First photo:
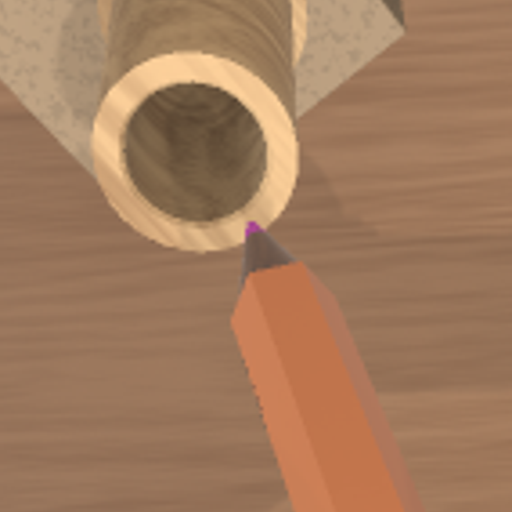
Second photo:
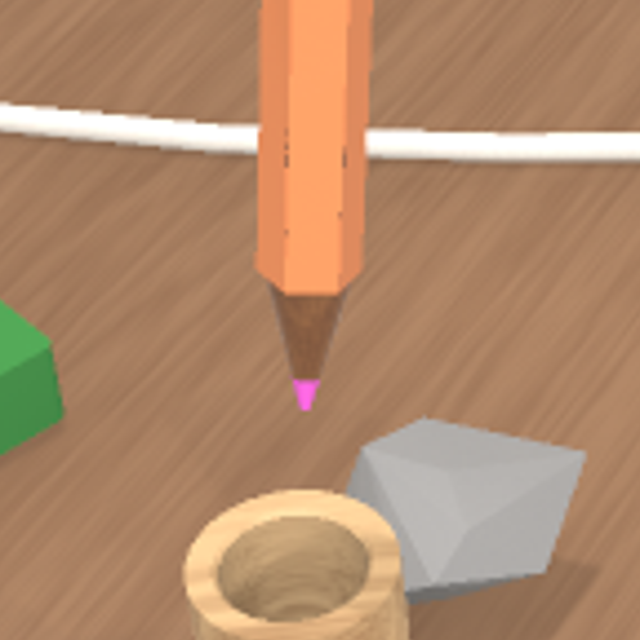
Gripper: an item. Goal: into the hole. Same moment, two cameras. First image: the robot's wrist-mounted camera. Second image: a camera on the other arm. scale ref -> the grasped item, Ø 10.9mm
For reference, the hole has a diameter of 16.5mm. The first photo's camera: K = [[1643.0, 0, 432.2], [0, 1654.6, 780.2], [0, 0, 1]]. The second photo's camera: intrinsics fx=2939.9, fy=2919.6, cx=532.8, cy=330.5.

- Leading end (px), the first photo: x=251, y=225
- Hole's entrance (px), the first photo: x=195, y=156
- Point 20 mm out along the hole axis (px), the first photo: x=191, y=242
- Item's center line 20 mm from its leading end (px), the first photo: x=288, y=324
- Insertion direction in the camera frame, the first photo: [-0.08, -0.72, 0.69]
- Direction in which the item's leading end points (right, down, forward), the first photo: [-0.26, -0.71, 0.65]
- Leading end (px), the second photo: x=305, y=407
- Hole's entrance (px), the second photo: x=292, y=564
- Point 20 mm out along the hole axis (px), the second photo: x=273, y=429
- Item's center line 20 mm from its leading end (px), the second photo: x=309, y=245
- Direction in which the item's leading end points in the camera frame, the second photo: [-0.07, 0.85, 0.52]
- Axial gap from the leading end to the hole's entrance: 17.7 mm
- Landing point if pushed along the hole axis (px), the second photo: x=320, y=526
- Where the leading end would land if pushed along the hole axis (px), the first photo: x=251, y=150

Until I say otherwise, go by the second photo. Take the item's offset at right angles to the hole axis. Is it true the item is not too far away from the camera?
No

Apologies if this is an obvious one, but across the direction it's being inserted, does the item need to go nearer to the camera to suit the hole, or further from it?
nearer

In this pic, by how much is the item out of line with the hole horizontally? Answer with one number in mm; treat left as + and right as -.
-3.6 mm

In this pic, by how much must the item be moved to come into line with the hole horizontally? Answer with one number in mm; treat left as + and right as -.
+3.6 mm

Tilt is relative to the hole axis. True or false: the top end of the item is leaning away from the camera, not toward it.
True

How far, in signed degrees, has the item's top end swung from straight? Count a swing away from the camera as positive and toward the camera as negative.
+8°

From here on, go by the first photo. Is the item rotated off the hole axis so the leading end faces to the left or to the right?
Left
